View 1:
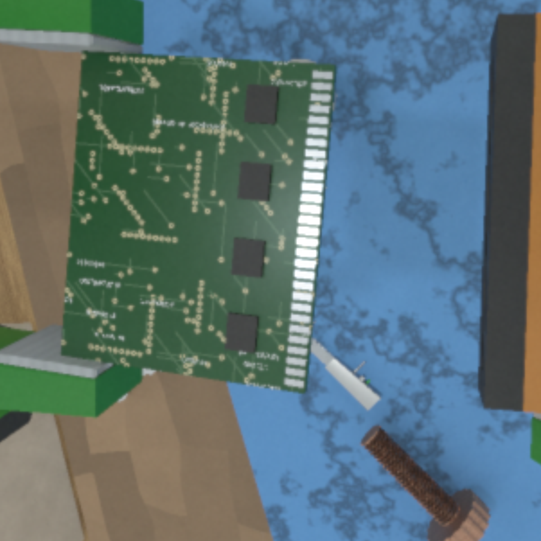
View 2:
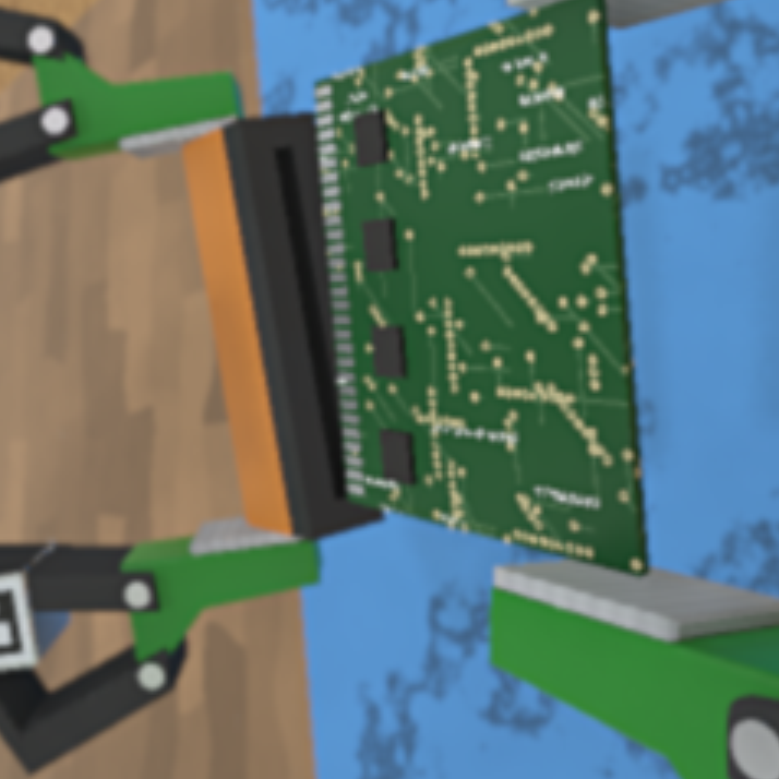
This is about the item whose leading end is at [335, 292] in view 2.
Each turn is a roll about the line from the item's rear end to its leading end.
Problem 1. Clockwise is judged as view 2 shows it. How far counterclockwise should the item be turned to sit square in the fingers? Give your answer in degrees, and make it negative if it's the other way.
-8

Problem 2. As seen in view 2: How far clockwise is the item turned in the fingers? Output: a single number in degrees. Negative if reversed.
-8

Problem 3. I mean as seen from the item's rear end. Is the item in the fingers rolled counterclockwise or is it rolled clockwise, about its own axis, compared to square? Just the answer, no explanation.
Counterclockwise

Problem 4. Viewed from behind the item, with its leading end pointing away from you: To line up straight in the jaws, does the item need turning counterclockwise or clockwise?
Clockwise
